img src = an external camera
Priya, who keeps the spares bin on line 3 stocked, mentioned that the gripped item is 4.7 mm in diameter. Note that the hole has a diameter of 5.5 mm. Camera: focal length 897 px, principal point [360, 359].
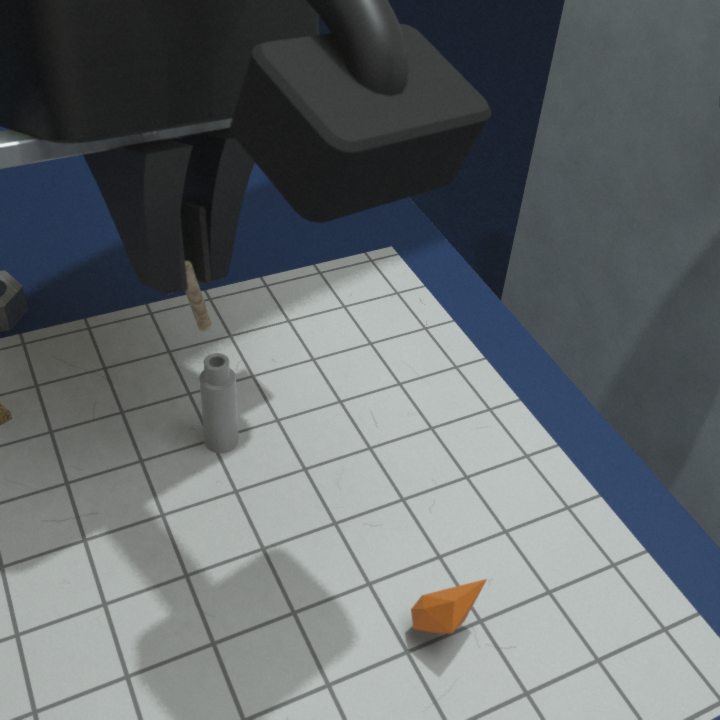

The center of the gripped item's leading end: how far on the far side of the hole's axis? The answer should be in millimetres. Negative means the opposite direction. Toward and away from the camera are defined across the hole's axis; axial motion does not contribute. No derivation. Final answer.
-3
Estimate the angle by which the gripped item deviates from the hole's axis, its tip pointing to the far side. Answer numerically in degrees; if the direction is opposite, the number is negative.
+7
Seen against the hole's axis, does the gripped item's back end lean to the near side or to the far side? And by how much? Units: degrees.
7° to the near side
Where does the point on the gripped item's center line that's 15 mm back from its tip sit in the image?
[195, 297]
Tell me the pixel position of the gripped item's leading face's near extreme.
[206, 331]
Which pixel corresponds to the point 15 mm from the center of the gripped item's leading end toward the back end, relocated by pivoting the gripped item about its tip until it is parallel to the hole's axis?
[203, 292]
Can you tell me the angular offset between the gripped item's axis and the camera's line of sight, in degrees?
43
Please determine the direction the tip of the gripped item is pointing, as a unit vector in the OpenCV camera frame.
[0.10, 0.62, 0.78]
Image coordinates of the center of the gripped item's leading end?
[205, 327]
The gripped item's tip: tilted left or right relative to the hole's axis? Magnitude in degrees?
10° right
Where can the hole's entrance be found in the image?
[216, 360]
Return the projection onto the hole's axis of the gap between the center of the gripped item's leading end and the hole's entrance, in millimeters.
18
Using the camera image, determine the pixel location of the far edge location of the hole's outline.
[216, 355]
